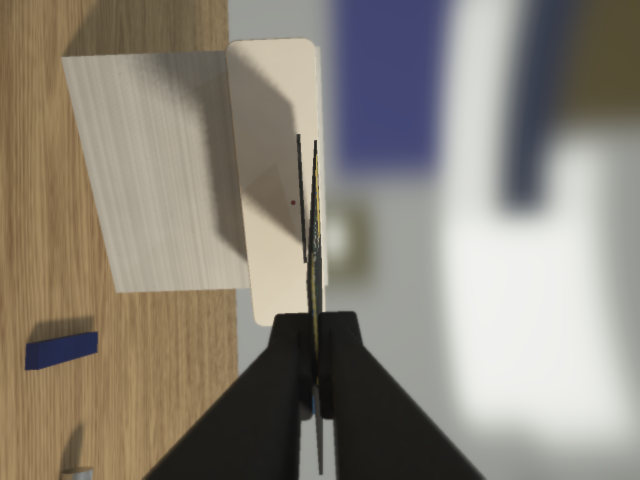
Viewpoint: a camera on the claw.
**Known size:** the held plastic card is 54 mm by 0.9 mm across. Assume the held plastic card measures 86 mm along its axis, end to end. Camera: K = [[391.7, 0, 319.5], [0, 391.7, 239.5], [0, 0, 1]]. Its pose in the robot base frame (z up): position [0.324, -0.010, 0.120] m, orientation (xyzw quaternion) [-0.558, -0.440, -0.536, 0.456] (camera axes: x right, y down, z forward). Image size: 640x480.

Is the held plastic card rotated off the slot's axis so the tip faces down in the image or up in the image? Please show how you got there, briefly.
Tip at [318, 209]
50 mm back along its center line: [317, 286]
If it were straight, that would be at [318, 258]
The difference has a component of 29.3 px down in the image
At about 3.39 px/mm, that's 29.3 / 3.39 = 8.6 mm
Its back end leans asin(8.6 / 50) = 10° that way, so its tip points up in the image
Answer: up

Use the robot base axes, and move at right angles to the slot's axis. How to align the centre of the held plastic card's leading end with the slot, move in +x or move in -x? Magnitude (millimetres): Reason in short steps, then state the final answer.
Move right ≈ -6.9 mm, along [0.04, 0.01, 1.00]
Move down in the image ≈ 0.0 mm, along [0.99, 0.14, -0.04]
x: -6.9 × 0.04 + 0.0 × 0.99 = -0.3 mm
Answer: -x, 0.3 mm

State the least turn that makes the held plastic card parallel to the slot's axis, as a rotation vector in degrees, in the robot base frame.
[-1, 0, -10]

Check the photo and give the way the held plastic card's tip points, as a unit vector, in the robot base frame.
[-0.31, 0.95, 0.01]

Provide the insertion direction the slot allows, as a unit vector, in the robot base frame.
[-0.14, 0.99, 0.00]

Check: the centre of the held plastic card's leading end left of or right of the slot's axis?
right

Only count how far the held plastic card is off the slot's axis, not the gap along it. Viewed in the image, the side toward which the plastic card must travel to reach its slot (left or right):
Left

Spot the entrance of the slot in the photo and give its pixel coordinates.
[301, 202]

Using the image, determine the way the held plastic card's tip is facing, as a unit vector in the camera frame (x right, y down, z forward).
[0.00, -0.49, 0.87]

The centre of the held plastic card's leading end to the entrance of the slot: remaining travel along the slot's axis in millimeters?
Unclear when looking along the axis: probably 1 to 18 mm. A side view would help.
